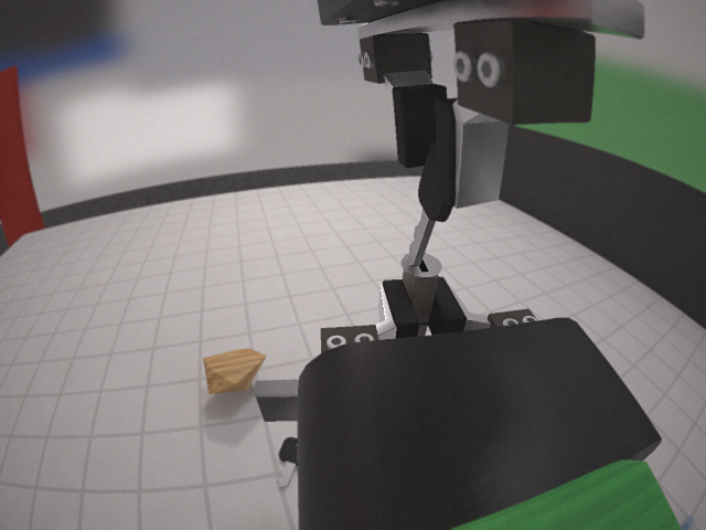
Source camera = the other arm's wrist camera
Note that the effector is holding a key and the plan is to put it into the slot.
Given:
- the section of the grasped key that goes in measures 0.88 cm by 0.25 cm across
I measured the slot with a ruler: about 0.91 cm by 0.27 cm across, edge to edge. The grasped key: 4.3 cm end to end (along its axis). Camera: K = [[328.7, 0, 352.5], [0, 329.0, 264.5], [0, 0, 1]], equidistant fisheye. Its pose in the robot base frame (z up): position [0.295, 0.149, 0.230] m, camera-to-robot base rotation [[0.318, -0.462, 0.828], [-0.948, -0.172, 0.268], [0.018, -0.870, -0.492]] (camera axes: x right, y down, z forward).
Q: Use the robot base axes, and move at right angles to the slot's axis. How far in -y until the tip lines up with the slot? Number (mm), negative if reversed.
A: +4
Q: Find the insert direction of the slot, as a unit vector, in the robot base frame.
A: [0.11, 0.03, -0.99]
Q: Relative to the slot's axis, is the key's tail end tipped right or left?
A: Right
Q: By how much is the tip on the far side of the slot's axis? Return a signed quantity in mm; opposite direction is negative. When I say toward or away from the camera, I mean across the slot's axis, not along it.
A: -1
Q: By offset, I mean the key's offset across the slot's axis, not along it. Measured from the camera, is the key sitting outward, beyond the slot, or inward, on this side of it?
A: Inward
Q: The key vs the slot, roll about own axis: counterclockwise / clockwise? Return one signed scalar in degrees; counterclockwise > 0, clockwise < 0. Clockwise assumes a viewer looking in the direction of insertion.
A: -2
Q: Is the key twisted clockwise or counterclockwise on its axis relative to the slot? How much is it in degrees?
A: 2° clockwise
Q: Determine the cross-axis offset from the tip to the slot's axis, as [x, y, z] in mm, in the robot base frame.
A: [1.7, -3.6, 0.1]
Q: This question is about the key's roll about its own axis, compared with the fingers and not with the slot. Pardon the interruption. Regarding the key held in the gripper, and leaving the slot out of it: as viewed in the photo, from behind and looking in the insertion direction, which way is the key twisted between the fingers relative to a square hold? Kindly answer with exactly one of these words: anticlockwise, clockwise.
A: clockwise
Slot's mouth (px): (421, 264)
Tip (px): (411, 264)
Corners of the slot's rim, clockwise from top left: (414, 257), (421, 256), (429, 271), (421, 272)
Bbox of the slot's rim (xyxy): [414, 256, 429, 272]
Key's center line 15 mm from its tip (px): (423, 227)
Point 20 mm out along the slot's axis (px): (429, 213)
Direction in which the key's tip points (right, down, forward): [-0.18, 0.79, 0.59]
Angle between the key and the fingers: 17°
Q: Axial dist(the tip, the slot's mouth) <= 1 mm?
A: Yes
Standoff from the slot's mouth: 0 mm
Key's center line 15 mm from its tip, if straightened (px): (416, 226)
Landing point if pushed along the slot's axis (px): (411, 265)
